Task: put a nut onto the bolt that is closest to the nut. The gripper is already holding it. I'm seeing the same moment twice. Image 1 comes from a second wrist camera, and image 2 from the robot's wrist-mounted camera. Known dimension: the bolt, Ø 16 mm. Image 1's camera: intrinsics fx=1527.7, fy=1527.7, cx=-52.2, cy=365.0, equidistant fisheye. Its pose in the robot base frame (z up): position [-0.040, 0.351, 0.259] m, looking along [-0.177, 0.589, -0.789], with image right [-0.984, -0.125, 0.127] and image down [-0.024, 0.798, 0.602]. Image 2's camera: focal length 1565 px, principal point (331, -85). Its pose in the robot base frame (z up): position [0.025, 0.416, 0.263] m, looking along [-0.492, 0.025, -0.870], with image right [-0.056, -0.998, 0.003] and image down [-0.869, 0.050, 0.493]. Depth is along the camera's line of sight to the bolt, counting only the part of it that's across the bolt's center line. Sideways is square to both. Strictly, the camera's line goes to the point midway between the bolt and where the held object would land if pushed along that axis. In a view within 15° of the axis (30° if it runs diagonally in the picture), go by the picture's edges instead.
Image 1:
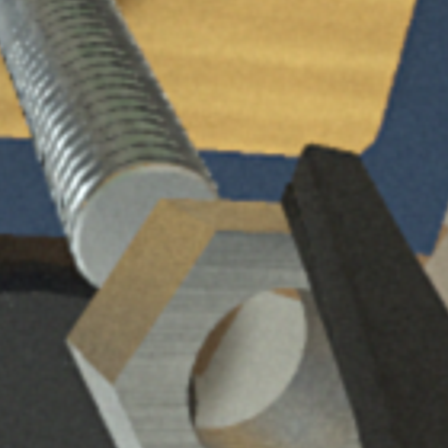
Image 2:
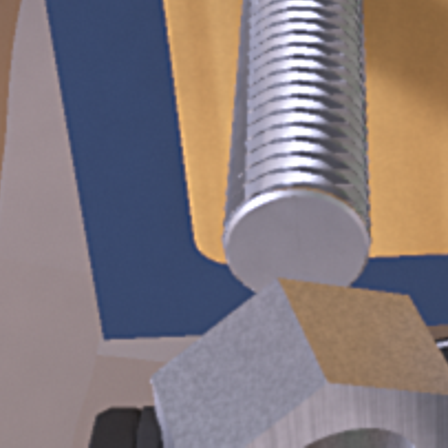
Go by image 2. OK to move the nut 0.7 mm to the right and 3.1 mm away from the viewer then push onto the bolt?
No. That move goes the wrong way. Tilt the nut's tail end 20.2 degrees to the left, pivoting on its leading end. Shift the nut 0.7 mm to the right and 3.1 mm toward the viewer. Then guide it straight on.
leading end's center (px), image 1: (221, 340)
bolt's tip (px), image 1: (150, 235)
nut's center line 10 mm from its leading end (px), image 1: (265, 373)
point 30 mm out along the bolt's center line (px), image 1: (234, 430)
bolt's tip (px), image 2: (296, 250)
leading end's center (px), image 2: (286, 387)
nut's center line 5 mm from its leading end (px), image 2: (303, 425)
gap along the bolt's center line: 16.0 mm
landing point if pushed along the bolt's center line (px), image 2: (289, 272)
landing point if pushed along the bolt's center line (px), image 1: (178, 244)

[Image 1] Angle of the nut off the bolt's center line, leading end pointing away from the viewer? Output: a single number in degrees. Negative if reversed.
16.0

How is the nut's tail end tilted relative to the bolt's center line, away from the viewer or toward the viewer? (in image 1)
toward
